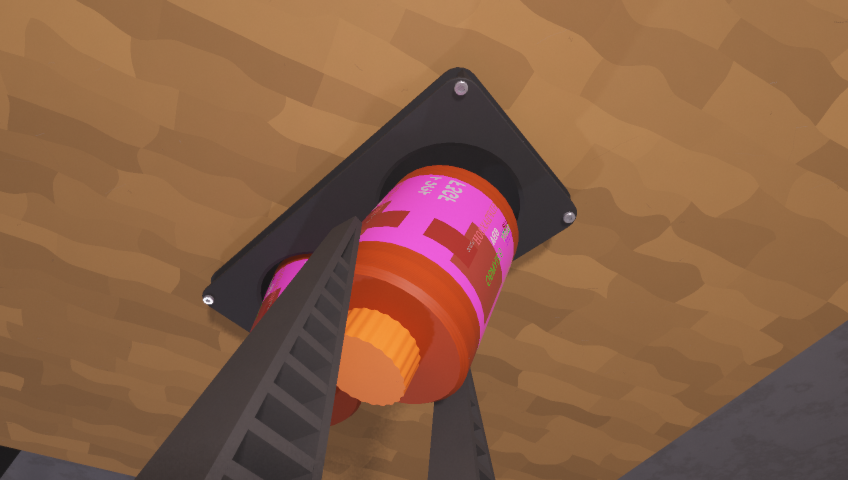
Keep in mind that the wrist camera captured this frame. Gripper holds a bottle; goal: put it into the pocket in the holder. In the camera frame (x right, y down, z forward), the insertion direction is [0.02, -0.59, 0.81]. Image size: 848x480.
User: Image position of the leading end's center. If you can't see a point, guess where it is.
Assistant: (451, 226)
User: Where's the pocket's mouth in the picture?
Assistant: (448, 212)
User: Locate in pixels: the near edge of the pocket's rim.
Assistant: (445, 147)
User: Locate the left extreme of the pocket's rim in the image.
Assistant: (378, 216)
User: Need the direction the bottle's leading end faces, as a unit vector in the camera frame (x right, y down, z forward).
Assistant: [0.38, -0.54, 0.76]
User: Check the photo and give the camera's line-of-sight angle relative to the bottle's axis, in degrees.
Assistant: 37
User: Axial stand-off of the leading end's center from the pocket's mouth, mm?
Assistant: 22 mm
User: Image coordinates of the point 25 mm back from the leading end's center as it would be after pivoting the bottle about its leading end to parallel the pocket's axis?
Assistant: (453, 261)
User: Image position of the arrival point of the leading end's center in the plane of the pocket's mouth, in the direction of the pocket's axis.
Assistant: (449, 200)
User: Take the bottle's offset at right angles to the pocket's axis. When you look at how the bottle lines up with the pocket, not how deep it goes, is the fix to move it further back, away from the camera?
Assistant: Yes
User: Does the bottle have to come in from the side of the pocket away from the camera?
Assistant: No
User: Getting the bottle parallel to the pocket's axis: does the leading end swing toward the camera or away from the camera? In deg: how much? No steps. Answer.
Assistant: 2° toward
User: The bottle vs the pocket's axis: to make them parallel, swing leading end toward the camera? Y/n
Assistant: Yes
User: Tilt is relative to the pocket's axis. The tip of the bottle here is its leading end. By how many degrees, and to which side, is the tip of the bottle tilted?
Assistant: 21° to the right
